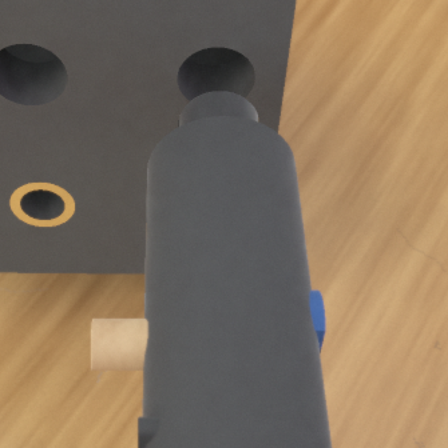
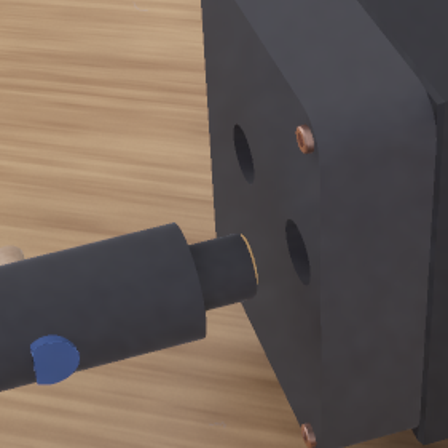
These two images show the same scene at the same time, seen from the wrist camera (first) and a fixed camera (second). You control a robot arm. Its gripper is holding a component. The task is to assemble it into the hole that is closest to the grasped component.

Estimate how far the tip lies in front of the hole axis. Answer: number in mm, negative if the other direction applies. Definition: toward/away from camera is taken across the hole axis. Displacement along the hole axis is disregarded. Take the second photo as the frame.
0

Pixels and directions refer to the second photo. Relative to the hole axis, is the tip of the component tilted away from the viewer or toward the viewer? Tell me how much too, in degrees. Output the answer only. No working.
0 degrees
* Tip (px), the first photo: [218, 120]
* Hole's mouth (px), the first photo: [216, 78]
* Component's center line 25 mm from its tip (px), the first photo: [224, 231]
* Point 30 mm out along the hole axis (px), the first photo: [222, 202]
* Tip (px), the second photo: [246, 265]
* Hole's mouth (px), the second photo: [297, 252]
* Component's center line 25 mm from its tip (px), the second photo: [127, 295]
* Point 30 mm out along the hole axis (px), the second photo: [156, 288]
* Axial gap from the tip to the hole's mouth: 11 mm
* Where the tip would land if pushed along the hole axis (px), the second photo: [297, 252]
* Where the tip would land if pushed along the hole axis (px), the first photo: [216, 78]
